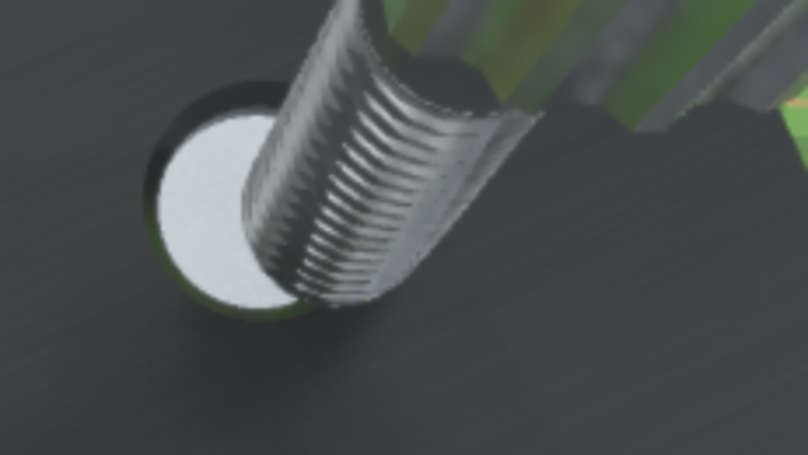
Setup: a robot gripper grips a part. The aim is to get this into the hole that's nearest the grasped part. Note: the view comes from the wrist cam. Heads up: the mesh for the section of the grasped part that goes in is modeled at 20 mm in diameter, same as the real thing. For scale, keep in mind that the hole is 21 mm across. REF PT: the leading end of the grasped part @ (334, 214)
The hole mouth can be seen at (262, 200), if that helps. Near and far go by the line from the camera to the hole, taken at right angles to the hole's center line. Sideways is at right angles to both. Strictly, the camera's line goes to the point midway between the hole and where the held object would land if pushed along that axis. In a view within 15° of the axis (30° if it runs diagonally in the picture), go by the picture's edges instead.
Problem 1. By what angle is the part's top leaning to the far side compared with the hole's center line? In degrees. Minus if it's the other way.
-1
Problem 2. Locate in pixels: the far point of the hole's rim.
(312, 112)
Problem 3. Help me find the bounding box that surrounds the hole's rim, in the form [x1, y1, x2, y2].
[161, 99, 363, 301]
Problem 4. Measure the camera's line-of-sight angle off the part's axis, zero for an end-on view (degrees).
22°
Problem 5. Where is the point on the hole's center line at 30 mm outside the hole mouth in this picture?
(328, 73)
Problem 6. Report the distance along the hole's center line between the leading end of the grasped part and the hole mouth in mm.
1.6 mm
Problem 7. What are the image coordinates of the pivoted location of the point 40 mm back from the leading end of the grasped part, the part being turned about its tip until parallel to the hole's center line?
(442, 37)
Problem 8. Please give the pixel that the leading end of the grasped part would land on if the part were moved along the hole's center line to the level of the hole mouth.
(330, 220)
